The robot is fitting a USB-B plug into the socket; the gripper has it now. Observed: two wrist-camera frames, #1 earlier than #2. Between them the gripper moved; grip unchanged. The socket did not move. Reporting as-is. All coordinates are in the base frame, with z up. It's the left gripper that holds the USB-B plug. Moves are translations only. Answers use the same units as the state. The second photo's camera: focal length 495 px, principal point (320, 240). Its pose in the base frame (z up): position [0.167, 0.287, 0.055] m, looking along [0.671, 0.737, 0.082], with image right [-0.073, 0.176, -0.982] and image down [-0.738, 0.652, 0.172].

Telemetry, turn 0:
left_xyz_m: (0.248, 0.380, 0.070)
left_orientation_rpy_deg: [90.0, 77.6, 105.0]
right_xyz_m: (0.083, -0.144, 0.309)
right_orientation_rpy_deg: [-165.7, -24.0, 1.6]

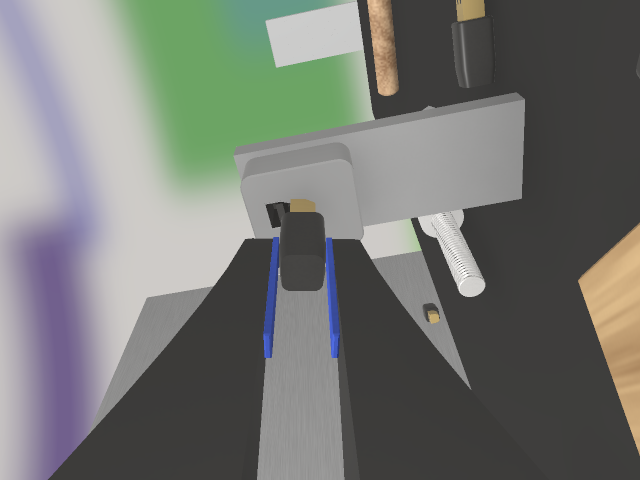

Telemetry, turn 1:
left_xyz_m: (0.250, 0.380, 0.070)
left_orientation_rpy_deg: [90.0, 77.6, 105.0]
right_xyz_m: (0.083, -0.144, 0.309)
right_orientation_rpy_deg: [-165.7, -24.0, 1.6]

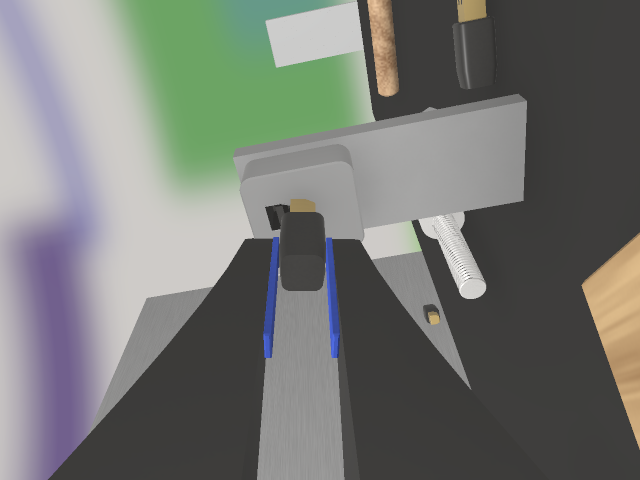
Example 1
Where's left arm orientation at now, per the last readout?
[90.0, 77.6, 105.0]
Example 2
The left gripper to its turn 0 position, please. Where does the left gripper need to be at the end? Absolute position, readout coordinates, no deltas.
(0.248, 0.380, 0.070)
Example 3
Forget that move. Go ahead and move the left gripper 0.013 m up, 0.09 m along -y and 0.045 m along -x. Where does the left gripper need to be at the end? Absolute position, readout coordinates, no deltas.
(0.205, 0.290, 0.083)
